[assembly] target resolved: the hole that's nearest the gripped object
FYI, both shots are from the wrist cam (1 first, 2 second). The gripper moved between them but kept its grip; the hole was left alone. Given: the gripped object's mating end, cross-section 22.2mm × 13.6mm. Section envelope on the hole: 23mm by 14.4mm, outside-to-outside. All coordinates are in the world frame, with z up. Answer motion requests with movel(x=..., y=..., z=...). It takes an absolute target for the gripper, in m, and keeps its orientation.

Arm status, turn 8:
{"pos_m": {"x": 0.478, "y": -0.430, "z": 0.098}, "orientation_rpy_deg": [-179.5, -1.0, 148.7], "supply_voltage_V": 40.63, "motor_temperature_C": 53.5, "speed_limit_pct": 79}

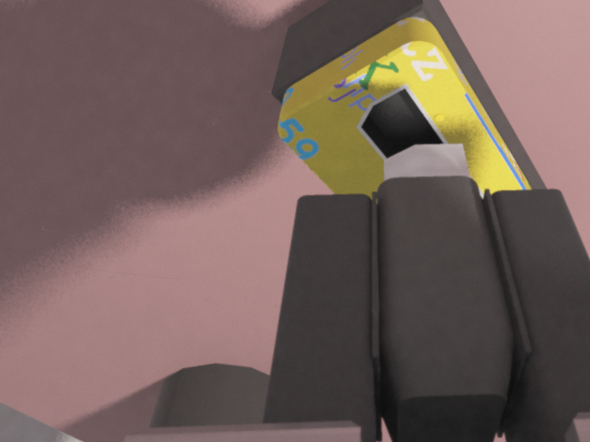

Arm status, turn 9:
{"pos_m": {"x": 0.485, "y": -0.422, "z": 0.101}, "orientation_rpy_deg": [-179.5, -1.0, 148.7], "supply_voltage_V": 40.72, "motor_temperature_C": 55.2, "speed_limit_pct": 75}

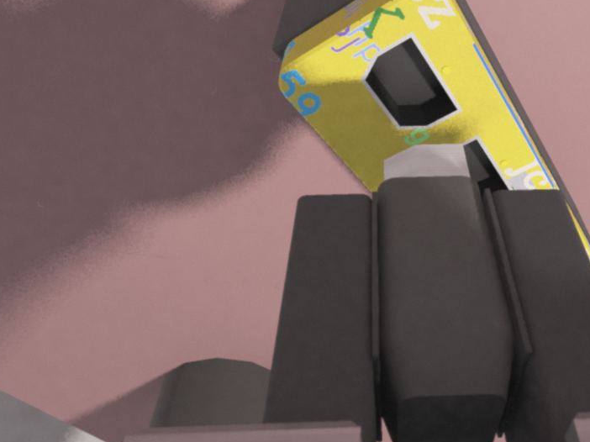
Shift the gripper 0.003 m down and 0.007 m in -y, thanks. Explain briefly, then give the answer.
Now at {"x": 0.485, "y": -0.422, "z": 0.101}
Move by {"x": 0.000, "y": -0.007, "z": -0.003}
x: 0.485 + 0.000 = 0.485
y: -0.422 - 0.007 = -0.429
z: 0.101 - 0.003 = 0.098
So: movel(x=0.485, y=-0.429, z=0.098)
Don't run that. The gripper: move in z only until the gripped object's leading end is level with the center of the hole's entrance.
movel(x=0.485, y=-0.422, z=0.068)
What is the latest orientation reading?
[-179.5, -1.0, 148.7]
